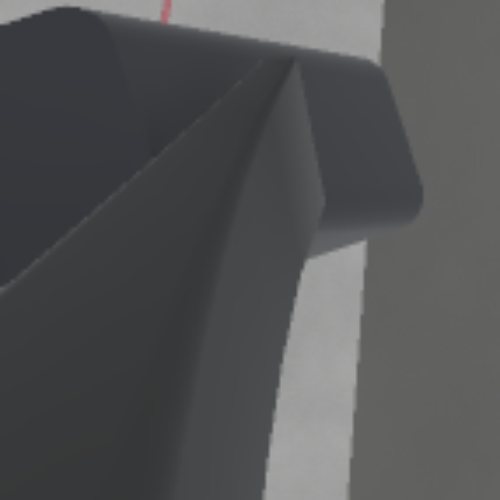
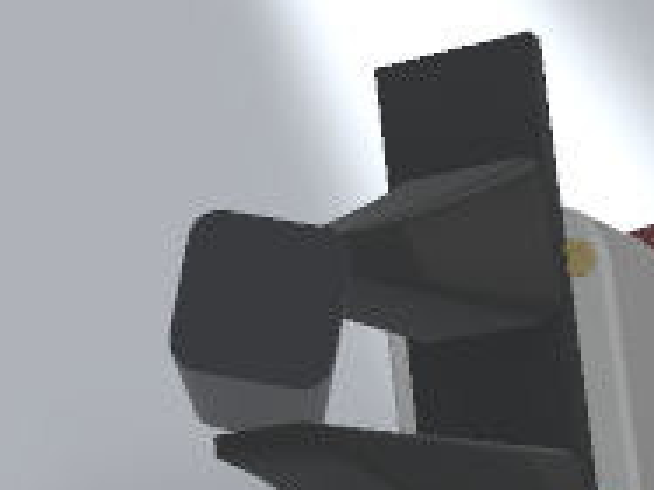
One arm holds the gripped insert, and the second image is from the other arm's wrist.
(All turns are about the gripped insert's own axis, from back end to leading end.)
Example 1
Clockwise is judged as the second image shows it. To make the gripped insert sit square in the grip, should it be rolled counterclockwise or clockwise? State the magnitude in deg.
Counterclockwise, 16.7°
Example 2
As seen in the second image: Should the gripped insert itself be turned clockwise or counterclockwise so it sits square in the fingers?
Counterclockwise
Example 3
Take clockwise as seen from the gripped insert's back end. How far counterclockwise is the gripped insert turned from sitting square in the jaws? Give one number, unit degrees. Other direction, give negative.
+16.7
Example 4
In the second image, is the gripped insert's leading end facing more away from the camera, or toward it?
Toward
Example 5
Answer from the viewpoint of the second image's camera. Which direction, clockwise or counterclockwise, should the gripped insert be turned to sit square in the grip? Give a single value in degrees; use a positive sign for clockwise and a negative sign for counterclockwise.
-16.7
